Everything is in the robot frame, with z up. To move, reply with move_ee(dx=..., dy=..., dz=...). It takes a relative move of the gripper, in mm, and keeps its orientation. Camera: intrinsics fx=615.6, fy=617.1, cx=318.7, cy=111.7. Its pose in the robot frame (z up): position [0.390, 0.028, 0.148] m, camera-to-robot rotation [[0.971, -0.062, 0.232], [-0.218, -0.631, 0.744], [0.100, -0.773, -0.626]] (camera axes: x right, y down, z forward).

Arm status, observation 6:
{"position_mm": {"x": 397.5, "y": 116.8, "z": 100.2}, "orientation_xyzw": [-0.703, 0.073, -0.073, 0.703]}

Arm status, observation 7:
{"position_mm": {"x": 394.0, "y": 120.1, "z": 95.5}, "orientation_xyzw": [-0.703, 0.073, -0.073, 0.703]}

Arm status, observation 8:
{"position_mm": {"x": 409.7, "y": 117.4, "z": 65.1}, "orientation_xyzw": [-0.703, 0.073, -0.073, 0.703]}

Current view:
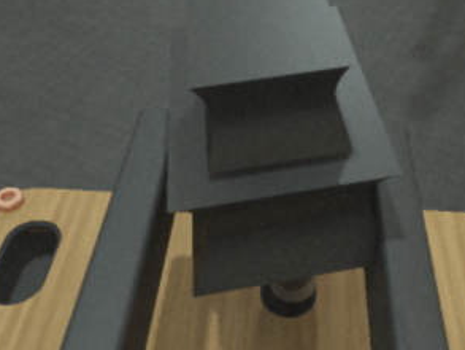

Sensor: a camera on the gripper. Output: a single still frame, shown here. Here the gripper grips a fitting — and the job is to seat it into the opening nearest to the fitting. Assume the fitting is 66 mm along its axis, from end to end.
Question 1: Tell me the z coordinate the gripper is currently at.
65.1

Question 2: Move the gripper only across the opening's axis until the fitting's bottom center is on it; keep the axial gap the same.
move_ee(dx=-0.1, dy=0.0, dz=0.0)

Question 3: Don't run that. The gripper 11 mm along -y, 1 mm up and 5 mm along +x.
move_ee(dx=5.0, dy=-11.0, dz=1.0)
